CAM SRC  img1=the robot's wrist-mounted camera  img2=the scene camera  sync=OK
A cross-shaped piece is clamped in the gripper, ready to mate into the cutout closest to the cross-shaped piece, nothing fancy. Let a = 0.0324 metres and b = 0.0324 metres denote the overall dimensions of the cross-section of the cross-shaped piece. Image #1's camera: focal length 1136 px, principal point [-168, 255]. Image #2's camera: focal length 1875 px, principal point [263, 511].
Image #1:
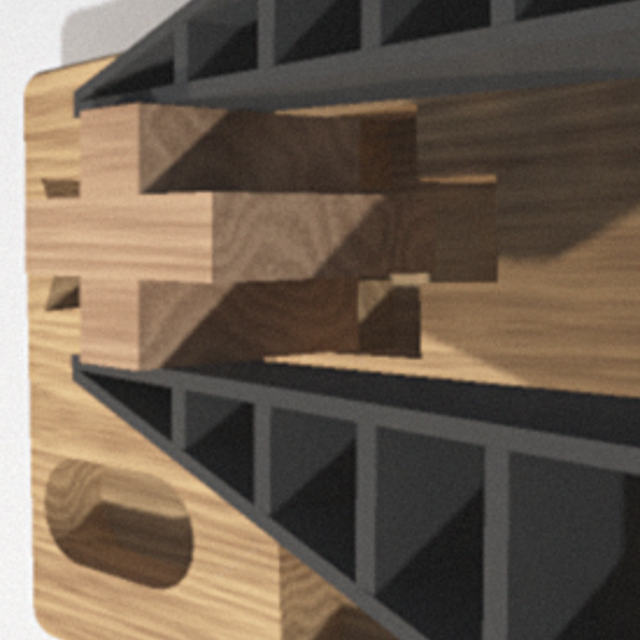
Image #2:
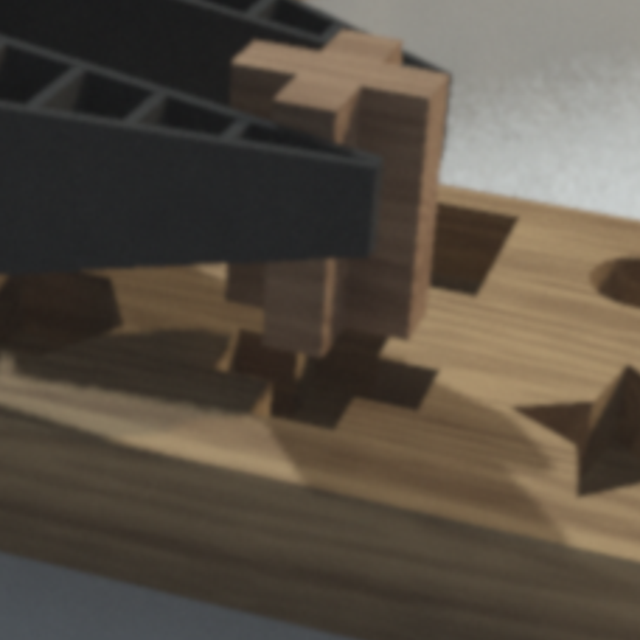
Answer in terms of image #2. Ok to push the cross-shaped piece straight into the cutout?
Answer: Yes. It's lined up and straight, so push it straight in.
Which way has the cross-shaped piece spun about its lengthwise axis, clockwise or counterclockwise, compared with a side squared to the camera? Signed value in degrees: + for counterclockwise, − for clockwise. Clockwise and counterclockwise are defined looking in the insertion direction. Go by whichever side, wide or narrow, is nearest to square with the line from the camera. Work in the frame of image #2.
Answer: -18
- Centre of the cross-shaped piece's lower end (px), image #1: [326, 234]
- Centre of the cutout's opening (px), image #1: [372, 233]
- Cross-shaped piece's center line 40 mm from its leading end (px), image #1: [122, 237]
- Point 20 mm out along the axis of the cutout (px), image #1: [282, 233]
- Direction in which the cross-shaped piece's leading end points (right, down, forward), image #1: [0.86, -0.02, 0.50]
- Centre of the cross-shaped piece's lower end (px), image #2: [325, 307]
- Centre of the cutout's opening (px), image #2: [325, 368]
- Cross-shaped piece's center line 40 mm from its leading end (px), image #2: [339, 82]
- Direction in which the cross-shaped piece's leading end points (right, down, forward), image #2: [-0.04, 0.82, 0.57]
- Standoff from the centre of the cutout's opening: 12 mm
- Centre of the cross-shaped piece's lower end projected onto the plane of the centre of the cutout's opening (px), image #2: [321, 366]
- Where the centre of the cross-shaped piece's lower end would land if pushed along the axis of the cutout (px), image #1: [377, 234]
